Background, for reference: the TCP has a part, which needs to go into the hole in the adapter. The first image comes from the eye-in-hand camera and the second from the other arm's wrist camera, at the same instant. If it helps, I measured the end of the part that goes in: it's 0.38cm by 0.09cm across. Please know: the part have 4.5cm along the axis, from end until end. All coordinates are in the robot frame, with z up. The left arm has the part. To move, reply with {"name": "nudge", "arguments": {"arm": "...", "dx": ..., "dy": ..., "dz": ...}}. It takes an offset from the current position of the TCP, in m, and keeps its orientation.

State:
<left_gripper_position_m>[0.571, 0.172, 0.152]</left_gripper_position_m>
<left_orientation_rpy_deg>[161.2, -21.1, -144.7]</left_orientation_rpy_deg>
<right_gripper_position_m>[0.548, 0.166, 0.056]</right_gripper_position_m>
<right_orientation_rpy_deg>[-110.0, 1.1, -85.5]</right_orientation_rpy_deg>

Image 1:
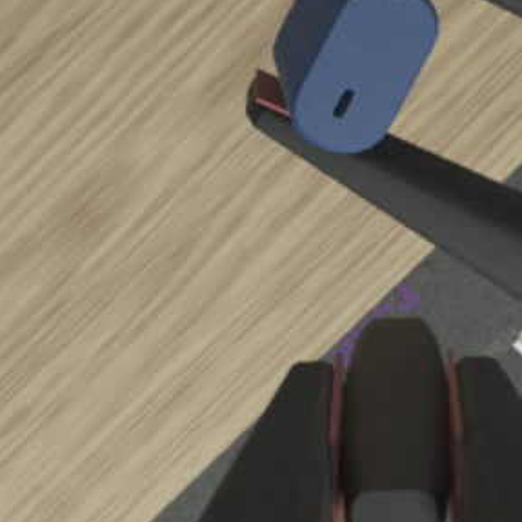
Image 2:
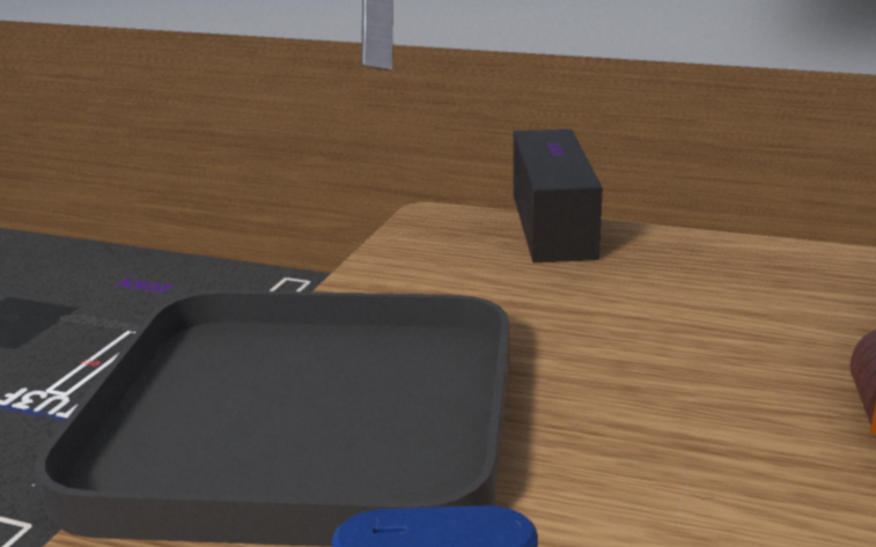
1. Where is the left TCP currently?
[0.571, 0.172, 0.152]
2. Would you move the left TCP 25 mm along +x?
{"name": "nudge", "arguments": {"arm": "left", "dx": 0.025, "dy": 0.000, "dz": 0.000}}
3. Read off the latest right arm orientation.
[-110.0, 1.1, -85.5]
